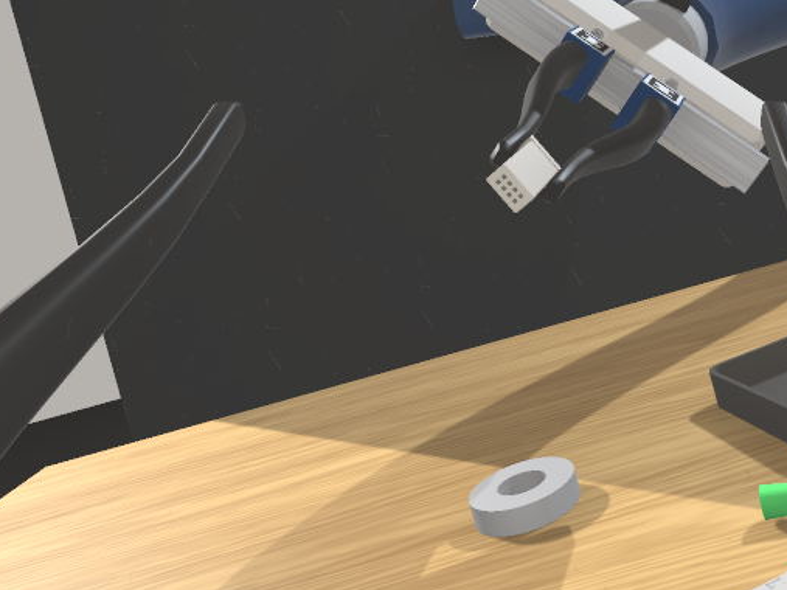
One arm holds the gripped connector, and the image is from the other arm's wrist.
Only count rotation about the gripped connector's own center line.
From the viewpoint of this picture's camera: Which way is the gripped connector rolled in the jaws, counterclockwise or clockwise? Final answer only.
clockwise
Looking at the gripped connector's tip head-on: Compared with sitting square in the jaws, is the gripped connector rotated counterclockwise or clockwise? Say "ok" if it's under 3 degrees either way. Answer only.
clockwise
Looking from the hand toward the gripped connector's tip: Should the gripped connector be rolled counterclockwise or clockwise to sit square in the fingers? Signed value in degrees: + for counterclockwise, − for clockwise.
-15
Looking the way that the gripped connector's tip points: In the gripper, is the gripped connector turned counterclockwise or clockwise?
counterclockwise
